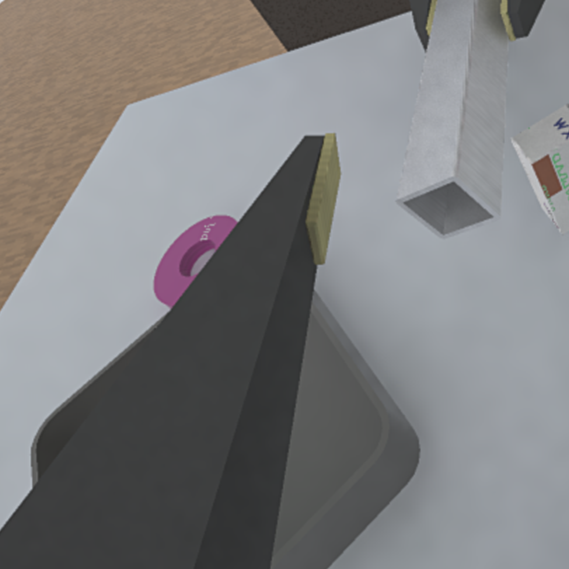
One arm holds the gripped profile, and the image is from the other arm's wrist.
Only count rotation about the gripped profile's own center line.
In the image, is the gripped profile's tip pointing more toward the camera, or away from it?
Toward
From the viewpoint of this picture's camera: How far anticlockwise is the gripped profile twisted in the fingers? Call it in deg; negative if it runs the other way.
20.2
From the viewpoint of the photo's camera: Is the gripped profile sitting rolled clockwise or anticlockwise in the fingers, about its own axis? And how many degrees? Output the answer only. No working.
Anticlockwise, 20.2°
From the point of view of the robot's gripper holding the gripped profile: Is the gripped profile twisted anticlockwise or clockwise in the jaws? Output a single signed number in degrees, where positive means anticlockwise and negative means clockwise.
-20.2
